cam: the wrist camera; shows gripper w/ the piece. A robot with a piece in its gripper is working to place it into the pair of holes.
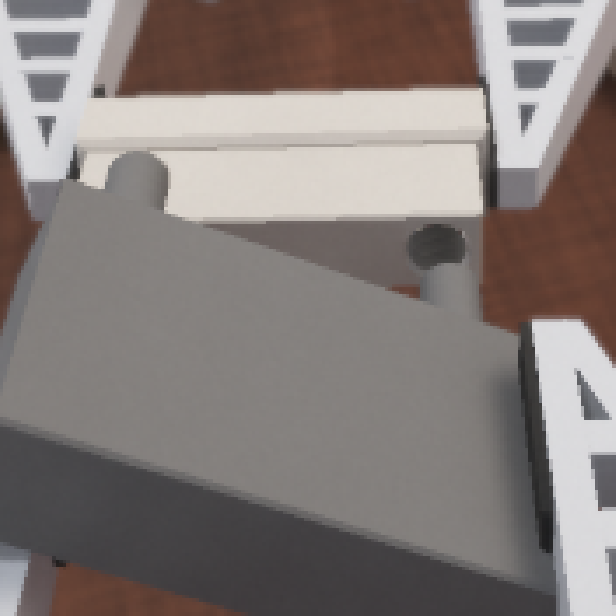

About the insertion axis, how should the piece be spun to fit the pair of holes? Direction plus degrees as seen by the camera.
CCW 27°

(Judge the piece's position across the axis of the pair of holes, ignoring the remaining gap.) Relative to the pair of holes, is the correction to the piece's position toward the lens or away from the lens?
Away from the lens

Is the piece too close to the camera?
Yes.

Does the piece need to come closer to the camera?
No.

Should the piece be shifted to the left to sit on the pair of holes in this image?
Yes

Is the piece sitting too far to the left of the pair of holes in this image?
No

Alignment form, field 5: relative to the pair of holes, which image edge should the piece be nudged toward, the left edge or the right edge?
Left edge

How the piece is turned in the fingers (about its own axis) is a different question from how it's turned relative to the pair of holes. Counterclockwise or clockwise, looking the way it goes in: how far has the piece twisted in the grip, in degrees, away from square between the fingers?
clockwise, 27 degrees

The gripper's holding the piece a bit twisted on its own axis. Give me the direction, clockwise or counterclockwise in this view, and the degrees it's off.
Clockwise, 27°
